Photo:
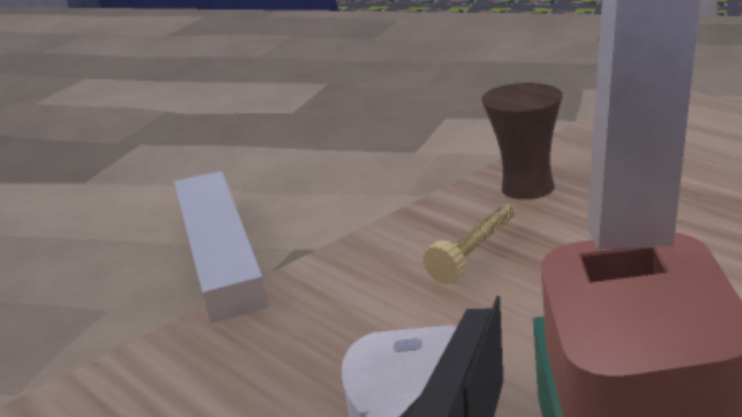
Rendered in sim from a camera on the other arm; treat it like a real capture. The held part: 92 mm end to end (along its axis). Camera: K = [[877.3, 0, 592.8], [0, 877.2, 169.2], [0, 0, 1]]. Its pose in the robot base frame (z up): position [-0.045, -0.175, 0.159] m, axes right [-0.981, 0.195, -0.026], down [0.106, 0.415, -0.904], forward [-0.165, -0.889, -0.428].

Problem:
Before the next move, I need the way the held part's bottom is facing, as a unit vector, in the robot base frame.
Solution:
[0.10, 0.06, -0.99]
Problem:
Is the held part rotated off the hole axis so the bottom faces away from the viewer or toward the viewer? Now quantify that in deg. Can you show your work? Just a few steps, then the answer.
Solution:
If it were straight, the held part would be seen about 60° from end-on
It's seen about 65° from end-on
Its rear end leans 65 - 60 = 5° away from the viewer, so its bottom points toward the viewer
=> toward, 5°
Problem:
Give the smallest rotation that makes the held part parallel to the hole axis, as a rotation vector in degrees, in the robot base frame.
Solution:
[-3, 6, 0]
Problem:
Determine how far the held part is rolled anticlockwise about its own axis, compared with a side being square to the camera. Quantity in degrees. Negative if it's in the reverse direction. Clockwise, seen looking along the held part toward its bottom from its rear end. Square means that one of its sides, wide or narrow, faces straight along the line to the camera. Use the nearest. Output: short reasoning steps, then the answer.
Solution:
Across its bottom, its midline runs from (592, 238) to (665, 234)
Square to the camera, that would run from (591, 232) to (667, 239)
So it's rolled about 18° anticlockwise
=> 18
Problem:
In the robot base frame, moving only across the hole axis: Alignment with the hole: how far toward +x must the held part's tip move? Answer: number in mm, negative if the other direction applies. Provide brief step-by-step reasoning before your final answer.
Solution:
Move to the right ≈ -1.6 mm, along [-0.98, 0.22, 0.00]
Move away from the viewer ≈ 3.4 mm, along [-0.22, -0.98, 0.00]
x: -1.6 × -0.98 + 3.4 × -0.22 = 0.8 mm
=> 0.8
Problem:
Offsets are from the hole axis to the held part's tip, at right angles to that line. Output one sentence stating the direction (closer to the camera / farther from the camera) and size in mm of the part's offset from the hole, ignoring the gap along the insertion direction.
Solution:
The part is 3.4 mm closer to the camera.
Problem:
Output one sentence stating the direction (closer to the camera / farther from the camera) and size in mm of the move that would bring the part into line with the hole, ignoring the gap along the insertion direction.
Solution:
Move it 3.4 mm farther from the camera.
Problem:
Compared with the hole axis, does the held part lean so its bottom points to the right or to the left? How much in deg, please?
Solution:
left, 5°
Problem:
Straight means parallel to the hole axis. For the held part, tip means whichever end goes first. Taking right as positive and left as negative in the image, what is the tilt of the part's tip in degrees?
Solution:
-5°
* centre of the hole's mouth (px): (622, 262)
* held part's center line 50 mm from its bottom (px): (648, 23)
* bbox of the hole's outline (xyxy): [580, 245, 666, 281]
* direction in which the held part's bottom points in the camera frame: [-0.07, 0.93, 0.36]
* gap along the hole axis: 9.2 mm
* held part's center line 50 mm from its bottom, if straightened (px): (627, 27)
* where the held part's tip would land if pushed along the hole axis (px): (629, 270)
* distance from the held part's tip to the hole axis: 3.8 mm
